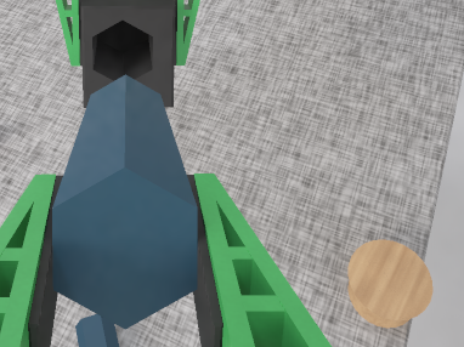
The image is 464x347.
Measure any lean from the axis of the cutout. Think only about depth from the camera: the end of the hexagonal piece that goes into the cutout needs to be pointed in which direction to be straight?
Toward the camera
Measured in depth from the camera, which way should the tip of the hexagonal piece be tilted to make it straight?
Toward the camera
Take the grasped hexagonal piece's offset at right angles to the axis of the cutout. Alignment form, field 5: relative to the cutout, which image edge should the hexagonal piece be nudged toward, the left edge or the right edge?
Left edge
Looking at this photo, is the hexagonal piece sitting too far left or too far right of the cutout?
It's sitting too far right.
